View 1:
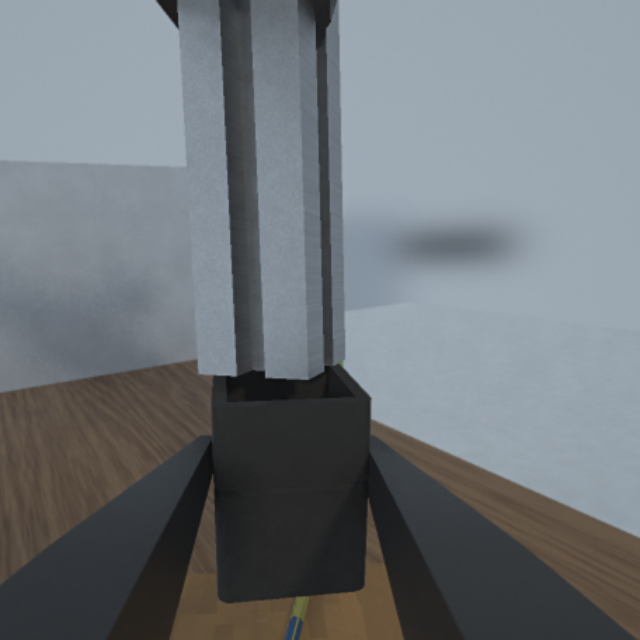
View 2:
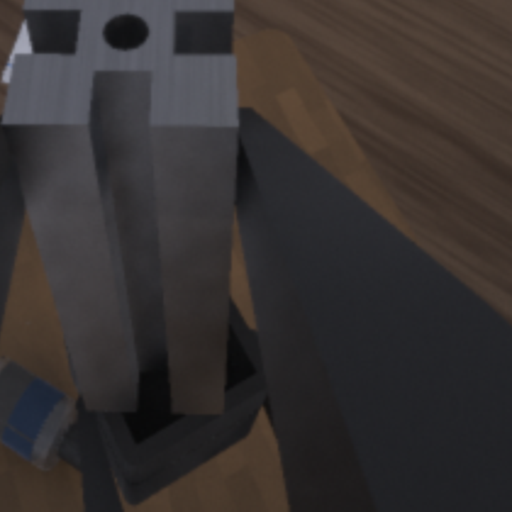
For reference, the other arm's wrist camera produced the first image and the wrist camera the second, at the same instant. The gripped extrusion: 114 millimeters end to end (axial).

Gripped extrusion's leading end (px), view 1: (276, 366)
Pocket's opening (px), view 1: (284, 381)
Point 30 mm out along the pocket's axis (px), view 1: (284, 270)
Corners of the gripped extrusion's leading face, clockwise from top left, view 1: (198, 374), (252, 356), (345, 359), (308, 379)
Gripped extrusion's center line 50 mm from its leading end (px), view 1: (269, 175)
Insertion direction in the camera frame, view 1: [0.00, 0.98, 0.21]
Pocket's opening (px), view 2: (164, 342)
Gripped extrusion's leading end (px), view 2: (157, 341)
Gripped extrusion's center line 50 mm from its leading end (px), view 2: (147, 243)
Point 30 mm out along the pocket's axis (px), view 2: (168, 298)
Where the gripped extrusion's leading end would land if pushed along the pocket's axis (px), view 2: (156, 347)
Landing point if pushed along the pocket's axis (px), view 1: (276, 381)
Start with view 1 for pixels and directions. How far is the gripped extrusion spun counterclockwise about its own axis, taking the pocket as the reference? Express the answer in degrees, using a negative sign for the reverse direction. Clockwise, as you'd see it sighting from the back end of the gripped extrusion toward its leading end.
-30
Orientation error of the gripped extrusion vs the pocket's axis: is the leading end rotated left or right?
Right
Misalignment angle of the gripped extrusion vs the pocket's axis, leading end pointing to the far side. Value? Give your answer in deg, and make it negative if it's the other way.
-5
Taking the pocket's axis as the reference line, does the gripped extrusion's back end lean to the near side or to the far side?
Far side
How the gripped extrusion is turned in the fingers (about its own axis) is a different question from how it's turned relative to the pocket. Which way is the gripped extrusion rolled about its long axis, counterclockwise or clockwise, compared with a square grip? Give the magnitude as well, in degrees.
Clockwise, 3°
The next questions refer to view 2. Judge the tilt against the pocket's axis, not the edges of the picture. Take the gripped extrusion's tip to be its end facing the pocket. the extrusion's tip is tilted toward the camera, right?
yes
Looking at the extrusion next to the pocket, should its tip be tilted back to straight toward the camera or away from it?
Its tip should be tilted back away from the camera.
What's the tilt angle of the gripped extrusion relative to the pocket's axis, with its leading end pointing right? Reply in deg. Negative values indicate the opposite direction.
4
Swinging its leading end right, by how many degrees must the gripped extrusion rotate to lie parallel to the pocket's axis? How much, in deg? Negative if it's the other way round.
-4
